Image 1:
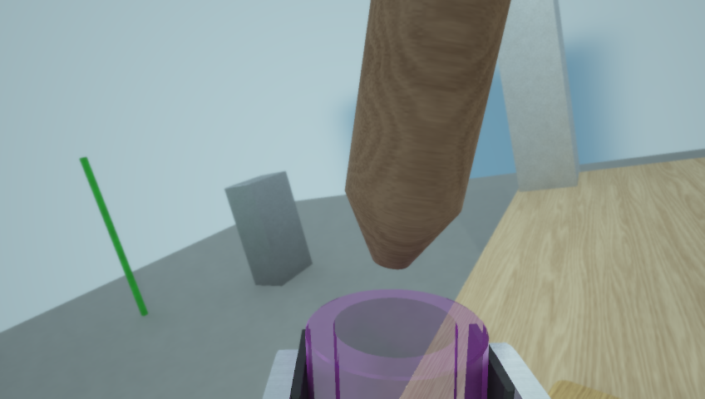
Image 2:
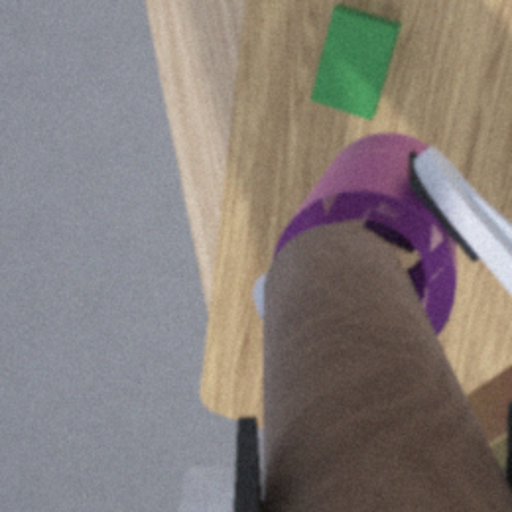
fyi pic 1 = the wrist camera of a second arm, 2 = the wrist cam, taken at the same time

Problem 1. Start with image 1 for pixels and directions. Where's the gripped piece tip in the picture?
[390, 260]
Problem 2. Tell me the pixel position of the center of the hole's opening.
[394, 322]
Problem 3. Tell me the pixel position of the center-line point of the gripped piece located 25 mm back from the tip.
[411, 146]
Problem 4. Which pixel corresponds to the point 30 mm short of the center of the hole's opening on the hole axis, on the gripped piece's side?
[393, 174]
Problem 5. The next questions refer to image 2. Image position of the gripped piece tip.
[329, 266]
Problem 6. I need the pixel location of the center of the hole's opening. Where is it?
[361, 281]
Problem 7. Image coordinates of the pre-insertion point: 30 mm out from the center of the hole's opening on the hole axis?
[341, 341]
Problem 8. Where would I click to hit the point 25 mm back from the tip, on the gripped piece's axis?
[341, 318]
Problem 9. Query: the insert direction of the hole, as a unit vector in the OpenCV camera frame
[0.19, -0.15, 0.97]
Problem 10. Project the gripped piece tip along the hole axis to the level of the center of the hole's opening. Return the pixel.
[337, 249]
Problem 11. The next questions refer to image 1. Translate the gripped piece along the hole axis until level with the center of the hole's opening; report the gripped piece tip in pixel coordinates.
[391, 306]
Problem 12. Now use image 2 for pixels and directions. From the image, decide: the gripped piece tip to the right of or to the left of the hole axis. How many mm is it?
Left, 6.5 mm
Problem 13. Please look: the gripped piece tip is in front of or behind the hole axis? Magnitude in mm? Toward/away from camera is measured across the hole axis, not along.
In front, 4.1 mm
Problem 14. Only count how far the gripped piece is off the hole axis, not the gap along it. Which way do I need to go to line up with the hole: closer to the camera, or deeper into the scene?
Deeper into the scene.
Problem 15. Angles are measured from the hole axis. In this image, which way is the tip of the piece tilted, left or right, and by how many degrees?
Left, 11.5 degrees
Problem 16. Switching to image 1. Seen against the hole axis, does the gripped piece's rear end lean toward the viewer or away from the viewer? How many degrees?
Toward, 7.0°
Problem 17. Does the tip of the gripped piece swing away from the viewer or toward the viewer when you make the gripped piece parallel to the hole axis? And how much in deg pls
Toward, 7.0°
